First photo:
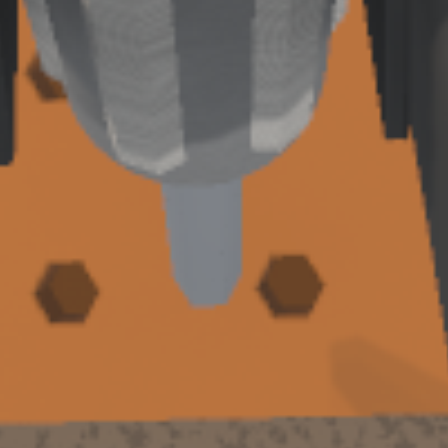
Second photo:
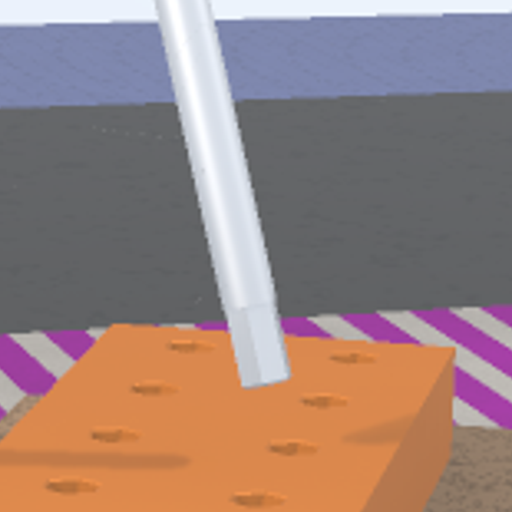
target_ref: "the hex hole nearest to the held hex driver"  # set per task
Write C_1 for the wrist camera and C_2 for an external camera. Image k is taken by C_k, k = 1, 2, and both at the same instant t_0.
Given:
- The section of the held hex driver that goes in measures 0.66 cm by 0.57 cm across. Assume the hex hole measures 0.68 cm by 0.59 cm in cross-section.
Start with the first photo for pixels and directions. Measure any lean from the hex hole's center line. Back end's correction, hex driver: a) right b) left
b

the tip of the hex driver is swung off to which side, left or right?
left

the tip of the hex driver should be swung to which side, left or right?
right

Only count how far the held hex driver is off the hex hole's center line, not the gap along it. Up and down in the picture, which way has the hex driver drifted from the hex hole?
Up

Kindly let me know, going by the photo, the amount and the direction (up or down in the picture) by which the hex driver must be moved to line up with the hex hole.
Down, 2 mm

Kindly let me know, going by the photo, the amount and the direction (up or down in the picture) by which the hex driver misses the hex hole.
Up, 2 mm

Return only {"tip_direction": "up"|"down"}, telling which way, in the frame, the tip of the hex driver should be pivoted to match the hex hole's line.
{"tip_direction": "up"}

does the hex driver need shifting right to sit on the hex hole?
yes

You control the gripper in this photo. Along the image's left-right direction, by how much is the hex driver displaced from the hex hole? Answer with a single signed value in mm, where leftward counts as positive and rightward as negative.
+7 mm

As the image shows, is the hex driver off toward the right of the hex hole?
No
